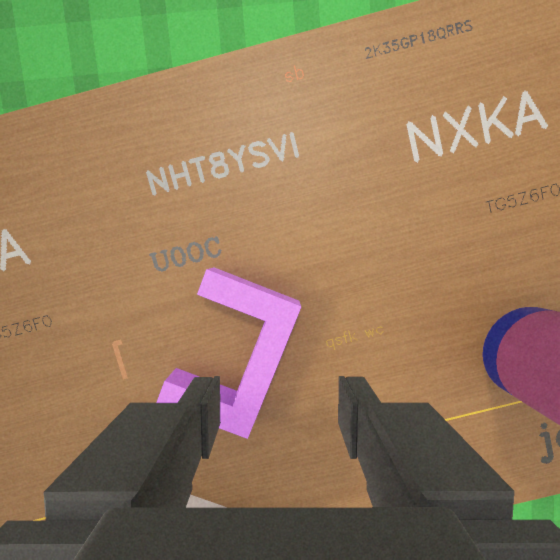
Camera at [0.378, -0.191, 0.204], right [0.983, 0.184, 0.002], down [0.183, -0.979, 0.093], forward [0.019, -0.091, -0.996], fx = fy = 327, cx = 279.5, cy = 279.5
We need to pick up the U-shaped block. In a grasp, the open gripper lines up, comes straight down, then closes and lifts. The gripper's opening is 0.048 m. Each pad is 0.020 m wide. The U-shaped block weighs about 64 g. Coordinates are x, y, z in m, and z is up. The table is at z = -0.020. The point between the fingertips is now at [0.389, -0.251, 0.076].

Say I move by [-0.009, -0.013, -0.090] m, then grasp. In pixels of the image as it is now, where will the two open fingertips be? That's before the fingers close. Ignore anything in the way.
[228, 355] and [298, 355]

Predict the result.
It's held firmly, and lifts cleanly.
